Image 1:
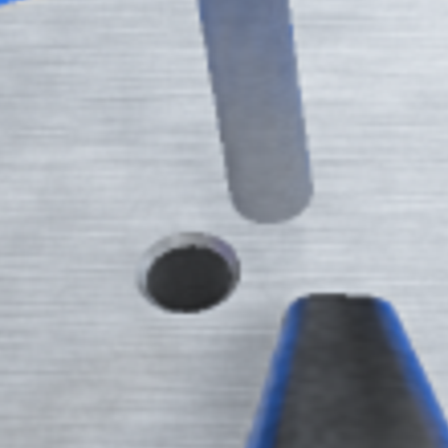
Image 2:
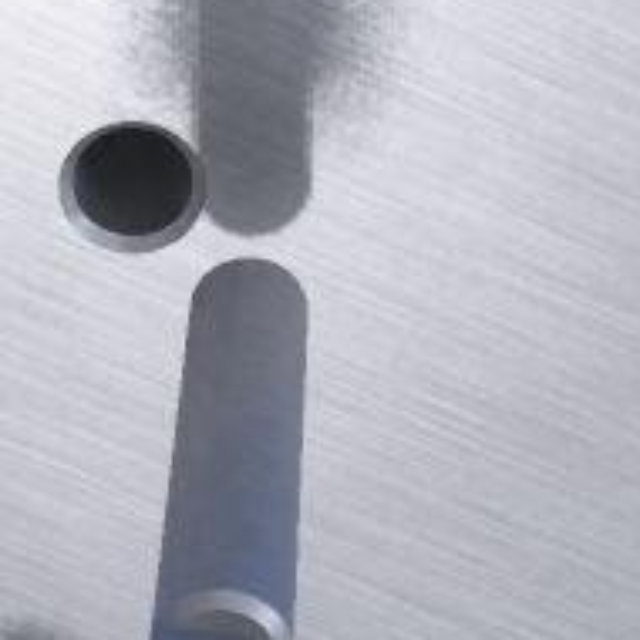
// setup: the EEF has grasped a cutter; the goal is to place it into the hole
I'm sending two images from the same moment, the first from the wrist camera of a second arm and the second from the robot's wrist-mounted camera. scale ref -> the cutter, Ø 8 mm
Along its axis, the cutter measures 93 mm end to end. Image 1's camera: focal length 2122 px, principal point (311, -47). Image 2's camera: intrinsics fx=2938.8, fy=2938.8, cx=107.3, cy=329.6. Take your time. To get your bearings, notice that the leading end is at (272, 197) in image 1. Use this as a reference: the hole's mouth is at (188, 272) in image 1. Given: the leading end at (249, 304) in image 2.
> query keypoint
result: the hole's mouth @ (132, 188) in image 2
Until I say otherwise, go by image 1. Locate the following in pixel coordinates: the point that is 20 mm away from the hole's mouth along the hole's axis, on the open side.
(174, 135)
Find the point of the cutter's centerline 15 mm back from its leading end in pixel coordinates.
(256, 89)
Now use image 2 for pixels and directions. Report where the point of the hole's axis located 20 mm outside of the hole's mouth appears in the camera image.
(126, 328)
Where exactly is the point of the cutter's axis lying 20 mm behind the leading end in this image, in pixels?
(237, 455)
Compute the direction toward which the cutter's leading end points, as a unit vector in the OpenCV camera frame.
[0.08, -0.47, 0.88]
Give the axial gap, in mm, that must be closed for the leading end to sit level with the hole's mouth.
10.7 mm
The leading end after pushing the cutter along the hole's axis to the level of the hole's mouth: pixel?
(247, 231)
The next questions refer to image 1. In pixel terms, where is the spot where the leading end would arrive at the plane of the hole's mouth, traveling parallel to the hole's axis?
(276, 268)
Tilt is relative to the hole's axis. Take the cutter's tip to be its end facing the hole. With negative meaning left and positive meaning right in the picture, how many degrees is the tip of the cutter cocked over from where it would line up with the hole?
3°
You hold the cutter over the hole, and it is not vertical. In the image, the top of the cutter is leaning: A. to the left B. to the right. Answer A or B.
A
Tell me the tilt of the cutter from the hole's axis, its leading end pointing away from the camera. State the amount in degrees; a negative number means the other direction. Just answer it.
0
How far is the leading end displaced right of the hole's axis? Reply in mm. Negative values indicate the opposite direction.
8.8
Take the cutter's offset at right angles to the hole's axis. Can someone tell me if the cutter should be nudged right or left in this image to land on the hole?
It should be nudged left.
